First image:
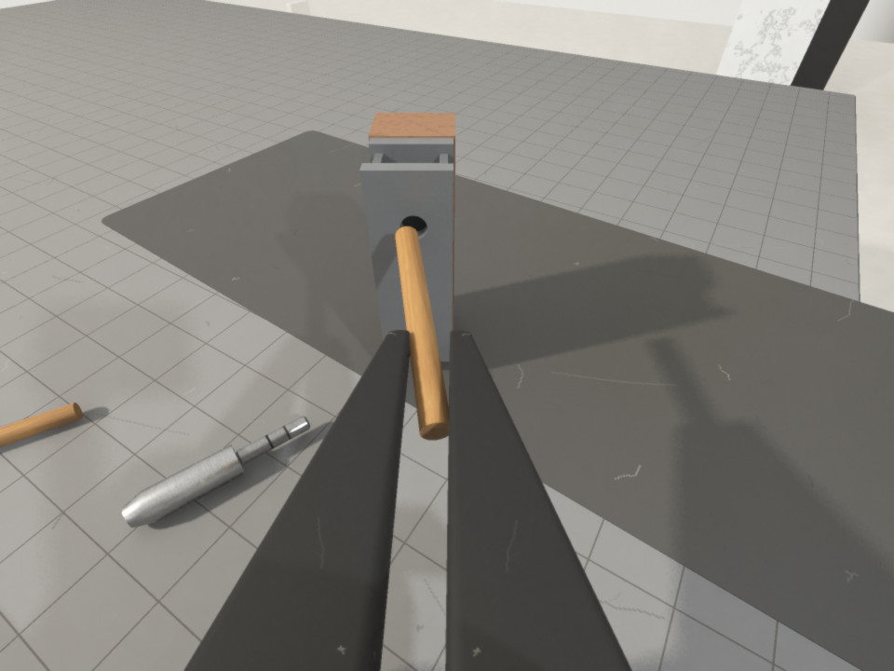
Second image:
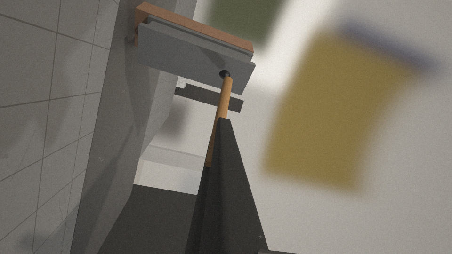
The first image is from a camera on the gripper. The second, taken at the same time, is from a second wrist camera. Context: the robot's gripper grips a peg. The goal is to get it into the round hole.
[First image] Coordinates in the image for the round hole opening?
[413, 227]
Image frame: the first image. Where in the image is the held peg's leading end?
[406, 236]
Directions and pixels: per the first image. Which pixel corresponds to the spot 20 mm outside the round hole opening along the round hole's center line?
[409, 260]
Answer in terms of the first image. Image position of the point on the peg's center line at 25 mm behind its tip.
[413, 284]
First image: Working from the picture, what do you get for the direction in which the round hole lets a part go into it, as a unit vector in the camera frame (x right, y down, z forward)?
[0.01, -0.70, 0.72]
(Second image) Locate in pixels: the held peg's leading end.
[227, 80]
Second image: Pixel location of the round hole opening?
[224, 75]
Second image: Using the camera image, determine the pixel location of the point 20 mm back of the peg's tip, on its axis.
[224, 96]
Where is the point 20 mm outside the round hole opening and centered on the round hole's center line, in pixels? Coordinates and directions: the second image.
[223, 88]
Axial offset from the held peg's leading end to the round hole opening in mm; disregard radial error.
9.5 mm
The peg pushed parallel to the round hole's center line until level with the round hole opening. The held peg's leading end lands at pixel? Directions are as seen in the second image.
[228, 74]
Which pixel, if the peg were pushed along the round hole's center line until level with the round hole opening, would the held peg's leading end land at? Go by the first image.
[408, 221]
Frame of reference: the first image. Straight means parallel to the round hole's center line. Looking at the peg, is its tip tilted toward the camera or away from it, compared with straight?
toward
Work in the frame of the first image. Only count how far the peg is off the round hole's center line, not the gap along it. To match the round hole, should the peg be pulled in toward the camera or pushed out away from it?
Pushed out
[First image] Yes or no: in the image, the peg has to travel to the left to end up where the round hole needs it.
No
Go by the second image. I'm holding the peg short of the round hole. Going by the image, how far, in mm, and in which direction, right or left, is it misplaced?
3.1 mm, right
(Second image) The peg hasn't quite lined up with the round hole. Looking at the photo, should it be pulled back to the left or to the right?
It should be pulled back to the left.
